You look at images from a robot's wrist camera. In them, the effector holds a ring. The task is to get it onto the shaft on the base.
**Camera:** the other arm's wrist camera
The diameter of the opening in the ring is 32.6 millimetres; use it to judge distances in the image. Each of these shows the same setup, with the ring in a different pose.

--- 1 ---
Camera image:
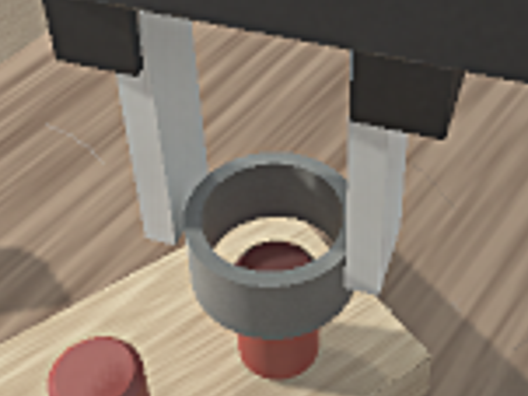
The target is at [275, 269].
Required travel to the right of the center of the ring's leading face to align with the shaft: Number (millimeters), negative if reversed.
0.0
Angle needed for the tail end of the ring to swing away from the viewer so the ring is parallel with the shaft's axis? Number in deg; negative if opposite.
0
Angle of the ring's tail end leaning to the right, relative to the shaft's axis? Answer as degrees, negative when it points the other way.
0
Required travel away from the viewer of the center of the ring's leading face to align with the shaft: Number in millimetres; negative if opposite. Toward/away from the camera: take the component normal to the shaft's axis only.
0.0
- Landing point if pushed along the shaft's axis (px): [275, 269]

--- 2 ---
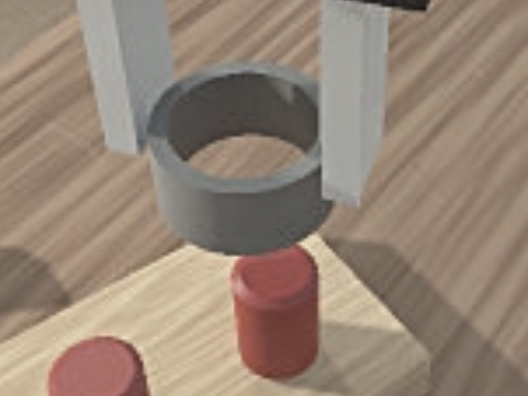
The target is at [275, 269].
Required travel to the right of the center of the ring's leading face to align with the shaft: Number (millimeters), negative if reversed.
5.0
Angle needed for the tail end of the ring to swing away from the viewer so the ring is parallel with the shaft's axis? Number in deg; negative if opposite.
0
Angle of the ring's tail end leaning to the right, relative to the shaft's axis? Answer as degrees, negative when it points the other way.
0
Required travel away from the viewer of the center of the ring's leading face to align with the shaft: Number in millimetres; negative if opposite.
-1.6
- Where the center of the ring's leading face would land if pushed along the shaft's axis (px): [253, 265]

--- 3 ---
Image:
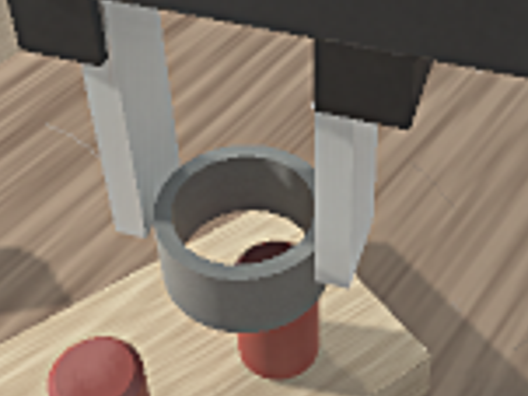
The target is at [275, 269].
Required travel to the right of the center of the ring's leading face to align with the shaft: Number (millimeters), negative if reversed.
6.5
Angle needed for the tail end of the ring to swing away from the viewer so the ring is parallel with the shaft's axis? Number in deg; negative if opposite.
0
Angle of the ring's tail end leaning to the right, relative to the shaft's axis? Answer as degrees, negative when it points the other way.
0
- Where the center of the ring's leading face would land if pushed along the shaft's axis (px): [248, 269]

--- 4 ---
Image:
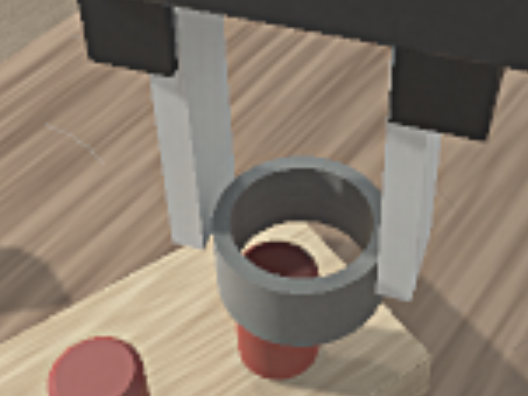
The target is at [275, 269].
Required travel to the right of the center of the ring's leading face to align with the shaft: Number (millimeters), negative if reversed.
-6.4
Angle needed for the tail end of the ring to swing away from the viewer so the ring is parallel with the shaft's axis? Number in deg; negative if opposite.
0
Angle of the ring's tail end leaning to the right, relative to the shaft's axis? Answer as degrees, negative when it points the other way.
1
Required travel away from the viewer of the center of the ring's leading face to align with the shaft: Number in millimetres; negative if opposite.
2.6
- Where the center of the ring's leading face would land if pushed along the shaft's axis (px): [301, 276]

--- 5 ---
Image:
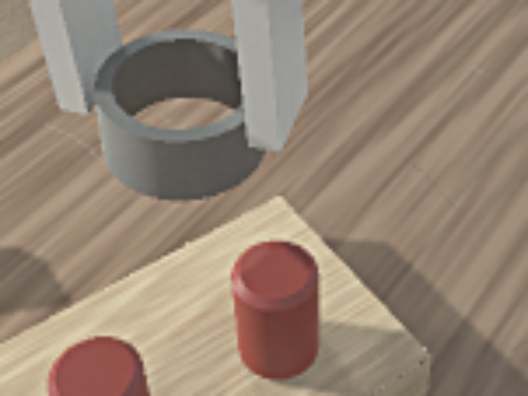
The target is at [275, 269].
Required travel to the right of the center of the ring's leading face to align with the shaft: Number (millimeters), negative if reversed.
18.8
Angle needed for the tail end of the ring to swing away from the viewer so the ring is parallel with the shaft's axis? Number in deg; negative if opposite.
0
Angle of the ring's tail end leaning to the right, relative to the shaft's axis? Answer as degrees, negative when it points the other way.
3
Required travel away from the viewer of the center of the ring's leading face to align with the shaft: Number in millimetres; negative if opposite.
-27.1
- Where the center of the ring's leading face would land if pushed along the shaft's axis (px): [192, 194]

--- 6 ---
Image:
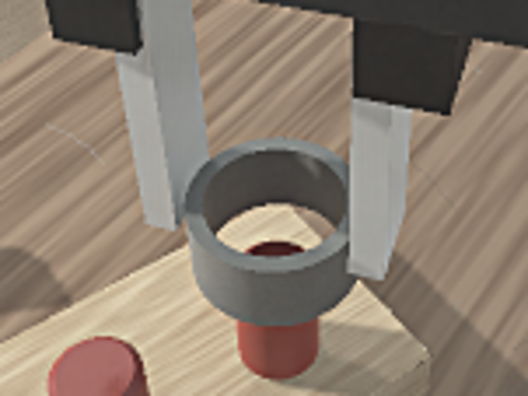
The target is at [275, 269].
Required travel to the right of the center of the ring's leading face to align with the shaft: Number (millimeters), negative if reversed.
-0.8
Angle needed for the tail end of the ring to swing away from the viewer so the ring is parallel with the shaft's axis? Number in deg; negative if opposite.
0
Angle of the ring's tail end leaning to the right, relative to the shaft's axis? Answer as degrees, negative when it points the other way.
0
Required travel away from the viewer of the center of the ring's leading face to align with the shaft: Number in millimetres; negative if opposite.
0.3
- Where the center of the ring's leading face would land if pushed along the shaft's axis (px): [278, 269]

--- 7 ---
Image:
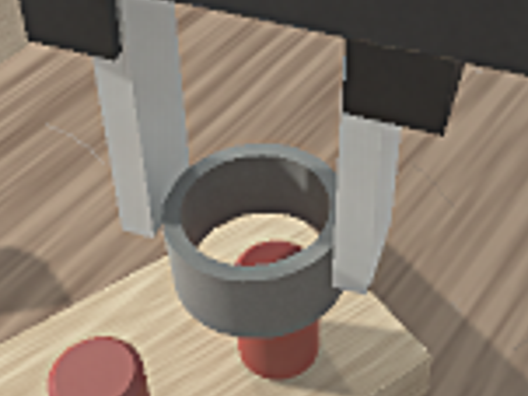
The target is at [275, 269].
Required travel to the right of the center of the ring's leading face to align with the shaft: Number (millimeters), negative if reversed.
3.1
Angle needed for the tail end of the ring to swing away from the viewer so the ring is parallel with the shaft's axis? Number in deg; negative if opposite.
-2
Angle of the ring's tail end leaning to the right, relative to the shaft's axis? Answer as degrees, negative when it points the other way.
-2
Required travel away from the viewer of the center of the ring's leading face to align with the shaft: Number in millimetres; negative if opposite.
6.5
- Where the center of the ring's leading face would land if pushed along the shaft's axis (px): [263, 292]

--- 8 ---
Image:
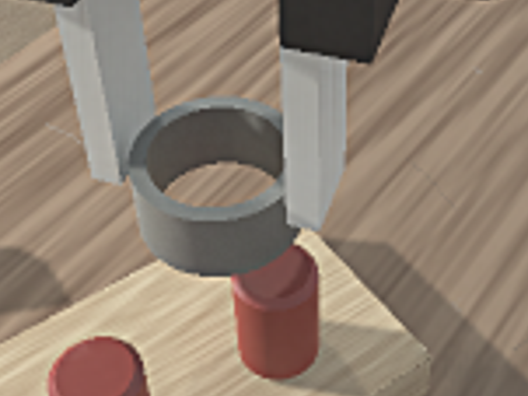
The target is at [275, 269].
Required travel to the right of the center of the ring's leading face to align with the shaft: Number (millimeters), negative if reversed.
11.6
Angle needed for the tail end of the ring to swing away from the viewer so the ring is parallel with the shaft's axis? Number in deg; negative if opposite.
0
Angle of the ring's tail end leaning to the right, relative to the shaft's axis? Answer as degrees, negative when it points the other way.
0
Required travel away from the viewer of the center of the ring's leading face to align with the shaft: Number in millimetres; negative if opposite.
-11.7
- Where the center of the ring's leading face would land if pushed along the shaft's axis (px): [224, 236]
